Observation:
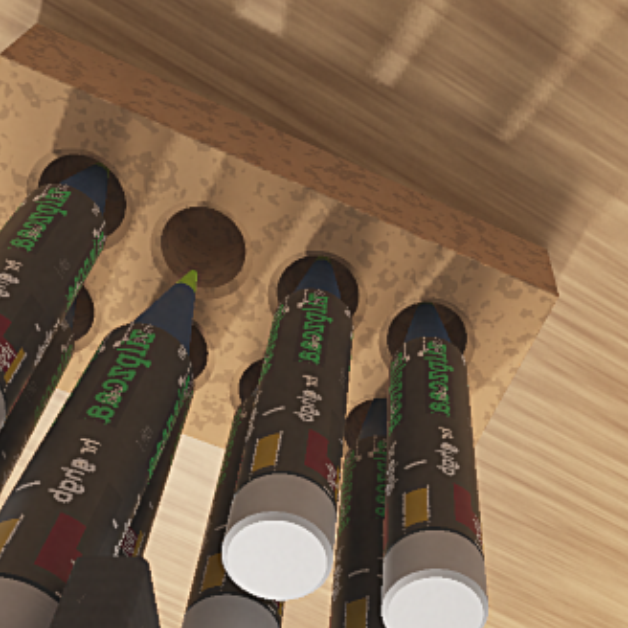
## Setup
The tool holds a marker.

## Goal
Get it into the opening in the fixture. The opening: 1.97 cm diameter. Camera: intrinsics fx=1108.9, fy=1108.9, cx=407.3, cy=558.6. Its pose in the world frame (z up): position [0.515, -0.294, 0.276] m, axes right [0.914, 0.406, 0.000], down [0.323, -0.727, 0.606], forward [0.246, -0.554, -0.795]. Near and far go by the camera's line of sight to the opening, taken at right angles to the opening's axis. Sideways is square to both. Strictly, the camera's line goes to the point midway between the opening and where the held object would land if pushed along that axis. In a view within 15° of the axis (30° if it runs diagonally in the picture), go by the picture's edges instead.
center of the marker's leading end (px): (193, 274)
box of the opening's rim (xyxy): [159, 209, 244, 291]
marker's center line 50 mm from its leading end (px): (135, 385)
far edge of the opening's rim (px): (188, 287)
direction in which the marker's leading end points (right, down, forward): [0.06, -0.62, 0.79]
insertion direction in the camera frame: [0.00, -0.61, 0.80]
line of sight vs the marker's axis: 27°
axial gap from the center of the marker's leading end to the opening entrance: 12.8 mm
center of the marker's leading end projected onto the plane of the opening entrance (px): (201, 251)
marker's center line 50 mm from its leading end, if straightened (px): (151, 382)

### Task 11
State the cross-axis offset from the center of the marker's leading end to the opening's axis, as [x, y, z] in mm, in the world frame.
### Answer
[0.0, 0.1, 0.0]

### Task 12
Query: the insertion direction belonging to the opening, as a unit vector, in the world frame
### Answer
[0.00, 0.00, -1.00]

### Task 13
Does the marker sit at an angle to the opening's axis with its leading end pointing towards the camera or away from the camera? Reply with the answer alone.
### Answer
towards

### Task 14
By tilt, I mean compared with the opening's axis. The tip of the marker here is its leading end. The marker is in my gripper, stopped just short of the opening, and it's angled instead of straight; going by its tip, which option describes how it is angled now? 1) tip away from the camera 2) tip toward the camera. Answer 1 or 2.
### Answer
2

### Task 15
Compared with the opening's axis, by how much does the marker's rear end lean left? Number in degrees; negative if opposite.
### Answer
3

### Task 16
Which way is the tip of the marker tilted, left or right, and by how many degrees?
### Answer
Right, 3 degrees

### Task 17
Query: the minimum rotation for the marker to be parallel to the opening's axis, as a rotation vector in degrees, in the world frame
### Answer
[-2, 3, 0]

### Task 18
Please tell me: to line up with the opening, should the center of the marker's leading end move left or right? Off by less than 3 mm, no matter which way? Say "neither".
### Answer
neither

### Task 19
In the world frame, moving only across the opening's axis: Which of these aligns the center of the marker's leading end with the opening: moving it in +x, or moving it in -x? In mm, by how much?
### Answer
0.0 mm
